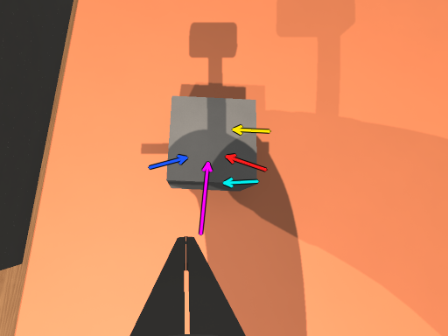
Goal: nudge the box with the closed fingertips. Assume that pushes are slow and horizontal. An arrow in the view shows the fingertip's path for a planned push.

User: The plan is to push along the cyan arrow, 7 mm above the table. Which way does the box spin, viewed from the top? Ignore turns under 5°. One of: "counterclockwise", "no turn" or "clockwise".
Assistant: clockwise
